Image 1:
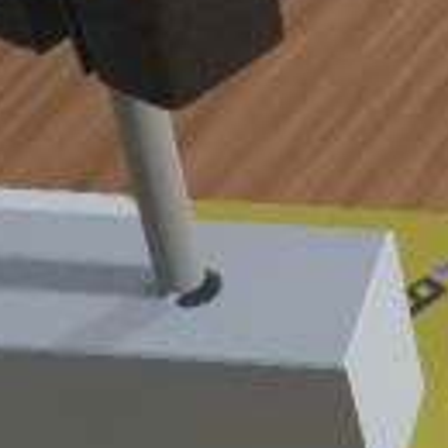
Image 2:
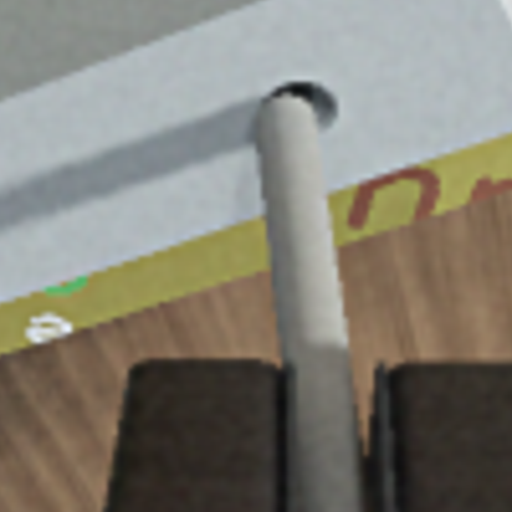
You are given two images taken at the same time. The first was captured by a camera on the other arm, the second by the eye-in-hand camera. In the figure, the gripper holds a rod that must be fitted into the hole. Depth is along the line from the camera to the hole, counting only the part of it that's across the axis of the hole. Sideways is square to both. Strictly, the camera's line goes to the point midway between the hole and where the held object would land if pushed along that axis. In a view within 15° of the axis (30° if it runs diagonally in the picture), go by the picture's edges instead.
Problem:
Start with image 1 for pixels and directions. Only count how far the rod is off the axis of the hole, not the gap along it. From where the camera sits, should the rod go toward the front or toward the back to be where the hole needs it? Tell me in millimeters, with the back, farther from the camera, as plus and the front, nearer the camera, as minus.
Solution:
-1.0 mm
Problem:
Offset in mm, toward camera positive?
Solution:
-1.0 mm
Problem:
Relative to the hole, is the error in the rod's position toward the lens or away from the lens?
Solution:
Away from the lens
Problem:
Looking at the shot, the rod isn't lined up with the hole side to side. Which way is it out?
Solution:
Left
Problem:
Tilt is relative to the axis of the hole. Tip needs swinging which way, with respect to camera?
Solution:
Toward the camera.
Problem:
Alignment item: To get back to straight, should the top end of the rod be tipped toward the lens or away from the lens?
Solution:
The top end should be tipped 3° away from the lens.
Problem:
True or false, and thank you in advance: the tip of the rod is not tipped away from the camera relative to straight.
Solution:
False
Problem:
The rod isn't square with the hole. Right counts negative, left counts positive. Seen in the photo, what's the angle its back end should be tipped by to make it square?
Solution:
4°
